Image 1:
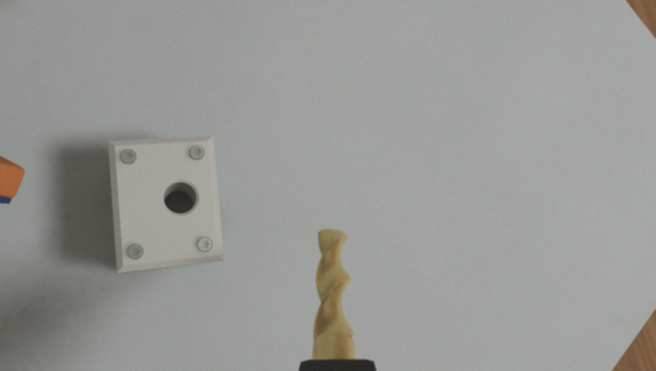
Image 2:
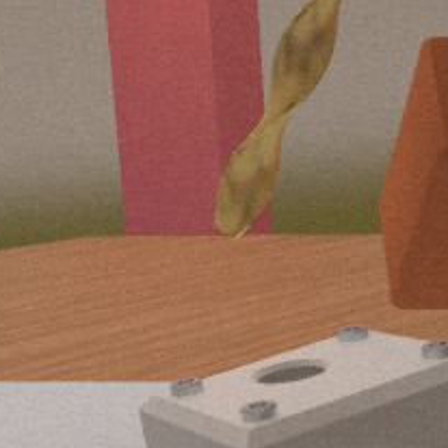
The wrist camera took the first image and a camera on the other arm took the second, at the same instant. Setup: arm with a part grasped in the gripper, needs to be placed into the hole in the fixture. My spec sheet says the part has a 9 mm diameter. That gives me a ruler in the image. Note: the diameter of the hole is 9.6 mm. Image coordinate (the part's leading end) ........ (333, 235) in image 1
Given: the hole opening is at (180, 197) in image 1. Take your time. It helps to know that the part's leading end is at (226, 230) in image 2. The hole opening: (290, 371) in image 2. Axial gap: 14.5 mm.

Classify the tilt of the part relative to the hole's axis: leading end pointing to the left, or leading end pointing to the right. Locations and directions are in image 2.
Left
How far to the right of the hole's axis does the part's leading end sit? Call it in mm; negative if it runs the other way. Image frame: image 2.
-5.8
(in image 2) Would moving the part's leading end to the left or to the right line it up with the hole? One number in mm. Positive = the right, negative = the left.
5.8
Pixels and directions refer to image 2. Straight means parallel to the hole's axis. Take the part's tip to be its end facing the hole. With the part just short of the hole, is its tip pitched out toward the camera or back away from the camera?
Back away from the camera
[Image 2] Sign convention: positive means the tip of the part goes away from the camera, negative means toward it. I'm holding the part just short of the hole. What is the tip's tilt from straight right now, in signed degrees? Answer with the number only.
2.6
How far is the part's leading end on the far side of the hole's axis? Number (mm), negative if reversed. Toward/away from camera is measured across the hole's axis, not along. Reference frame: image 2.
44.5
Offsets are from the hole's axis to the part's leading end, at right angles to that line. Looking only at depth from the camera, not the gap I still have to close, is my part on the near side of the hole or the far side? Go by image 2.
It's on the far side.
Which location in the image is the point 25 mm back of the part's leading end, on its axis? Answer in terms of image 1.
(333, 281)
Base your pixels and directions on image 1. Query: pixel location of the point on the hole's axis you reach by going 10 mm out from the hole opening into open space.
(181, 193)
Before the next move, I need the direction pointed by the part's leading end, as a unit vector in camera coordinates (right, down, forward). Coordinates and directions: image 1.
[0.00, -0.38, 0.93]
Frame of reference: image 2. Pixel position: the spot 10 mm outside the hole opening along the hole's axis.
(278, 300)
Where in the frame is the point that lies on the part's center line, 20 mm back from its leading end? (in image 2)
(275, 119)
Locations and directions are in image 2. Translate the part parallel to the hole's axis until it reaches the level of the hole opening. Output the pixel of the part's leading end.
(241, 312)
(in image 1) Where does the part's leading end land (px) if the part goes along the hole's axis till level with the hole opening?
(320, 237)
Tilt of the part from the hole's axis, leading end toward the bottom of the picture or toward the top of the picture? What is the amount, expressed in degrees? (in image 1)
30.1° up
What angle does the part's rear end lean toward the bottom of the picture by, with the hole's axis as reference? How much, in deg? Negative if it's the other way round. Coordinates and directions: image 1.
30.1
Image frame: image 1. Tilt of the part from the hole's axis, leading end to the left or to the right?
Right
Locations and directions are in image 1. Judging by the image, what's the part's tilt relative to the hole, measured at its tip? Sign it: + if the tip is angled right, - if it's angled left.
14.1°
